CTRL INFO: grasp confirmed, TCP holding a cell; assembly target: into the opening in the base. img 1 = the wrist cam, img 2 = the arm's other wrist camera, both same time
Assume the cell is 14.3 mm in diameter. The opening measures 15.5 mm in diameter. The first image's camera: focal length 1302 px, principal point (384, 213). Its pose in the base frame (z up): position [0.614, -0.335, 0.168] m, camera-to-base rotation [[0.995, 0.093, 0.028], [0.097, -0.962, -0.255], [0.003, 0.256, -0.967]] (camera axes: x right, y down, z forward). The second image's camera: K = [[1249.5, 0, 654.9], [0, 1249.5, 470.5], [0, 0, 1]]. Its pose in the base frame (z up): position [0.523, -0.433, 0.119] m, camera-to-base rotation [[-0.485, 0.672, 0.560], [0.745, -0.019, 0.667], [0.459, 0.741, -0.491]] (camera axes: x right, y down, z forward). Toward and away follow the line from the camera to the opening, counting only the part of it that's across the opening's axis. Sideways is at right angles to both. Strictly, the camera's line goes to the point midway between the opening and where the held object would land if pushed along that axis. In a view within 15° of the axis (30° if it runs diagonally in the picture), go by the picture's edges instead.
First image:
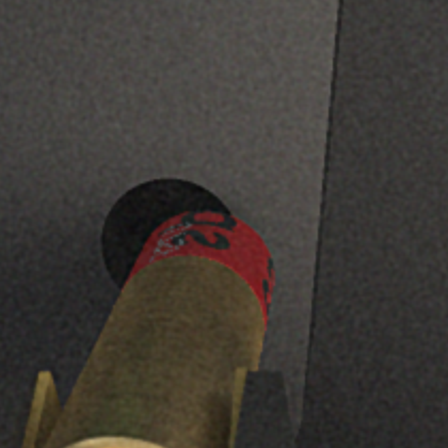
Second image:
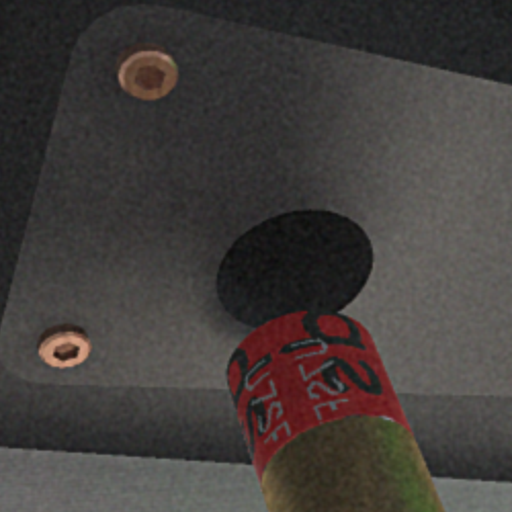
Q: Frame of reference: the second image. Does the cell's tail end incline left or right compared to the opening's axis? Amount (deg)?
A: Left, 3°
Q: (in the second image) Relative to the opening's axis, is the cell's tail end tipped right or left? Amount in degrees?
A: Left, 3°
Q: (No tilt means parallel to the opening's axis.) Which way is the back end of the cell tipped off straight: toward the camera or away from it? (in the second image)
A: The back end is tipped toward the camera.
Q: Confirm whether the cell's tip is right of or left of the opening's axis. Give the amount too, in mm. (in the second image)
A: Left, 3.3 mm
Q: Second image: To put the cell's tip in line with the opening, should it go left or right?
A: Right
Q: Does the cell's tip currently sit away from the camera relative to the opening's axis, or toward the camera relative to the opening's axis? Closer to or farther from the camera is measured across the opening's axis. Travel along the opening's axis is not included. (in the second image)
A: Away
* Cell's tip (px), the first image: (207, 273)
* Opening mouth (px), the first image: (171, 246)
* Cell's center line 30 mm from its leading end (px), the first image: (163, 401)
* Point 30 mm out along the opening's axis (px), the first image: (118, 341)
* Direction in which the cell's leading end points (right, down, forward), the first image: [-0.01, -0.31, 0.95]
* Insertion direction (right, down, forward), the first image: [0.00, -0.26, 0.97]
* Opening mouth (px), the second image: (297, 272)
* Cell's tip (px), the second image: (301, 362)
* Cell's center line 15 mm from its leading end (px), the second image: (344, 479)
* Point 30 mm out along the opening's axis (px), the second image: (408, 504)
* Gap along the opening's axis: 7.5 mm
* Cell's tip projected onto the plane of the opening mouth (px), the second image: (277, 310)
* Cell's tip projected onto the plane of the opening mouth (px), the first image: (215, 253)
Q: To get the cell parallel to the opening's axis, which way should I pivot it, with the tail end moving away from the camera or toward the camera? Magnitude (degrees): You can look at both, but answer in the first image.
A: Toward, 3°
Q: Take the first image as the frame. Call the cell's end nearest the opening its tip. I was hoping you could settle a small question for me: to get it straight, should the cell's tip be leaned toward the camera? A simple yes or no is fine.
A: No
